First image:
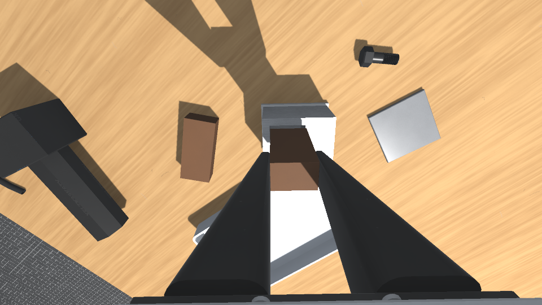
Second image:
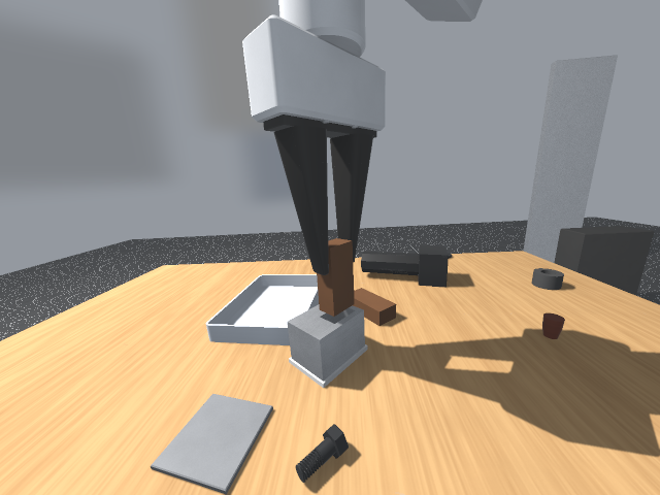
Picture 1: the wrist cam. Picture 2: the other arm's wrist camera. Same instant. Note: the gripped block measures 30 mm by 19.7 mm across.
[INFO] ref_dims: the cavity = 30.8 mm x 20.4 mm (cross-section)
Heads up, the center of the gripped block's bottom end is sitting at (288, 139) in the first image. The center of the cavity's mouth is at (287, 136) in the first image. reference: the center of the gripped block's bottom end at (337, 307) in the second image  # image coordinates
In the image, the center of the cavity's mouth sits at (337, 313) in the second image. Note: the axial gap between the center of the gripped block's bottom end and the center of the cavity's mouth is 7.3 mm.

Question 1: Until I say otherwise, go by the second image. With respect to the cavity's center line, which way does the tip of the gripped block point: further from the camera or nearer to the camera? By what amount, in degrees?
0°
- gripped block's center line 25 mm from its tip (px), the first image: (290, 151)
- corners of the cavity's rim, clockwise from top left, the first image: (269, 125), (305, 124), (305, 147), (270, 147)
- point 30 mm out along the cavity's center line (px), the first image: (289, 150)
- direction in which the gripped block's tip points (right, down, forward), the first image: [0.00, -0.39, 0.92]
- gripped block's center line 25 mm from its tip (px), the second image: (335, 283)
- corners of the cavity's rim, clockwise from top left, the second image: (319, 316), (340, 304), (355, 310), (334, 324)
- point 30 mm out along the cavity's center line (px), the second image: (336, 285)
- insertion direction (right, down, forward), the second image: [0.06, 0.96, 0.26]
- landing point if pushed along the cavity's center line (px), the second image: (337, 313)
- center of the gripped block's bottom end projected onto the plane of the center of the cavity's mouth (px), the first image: (287, 136)
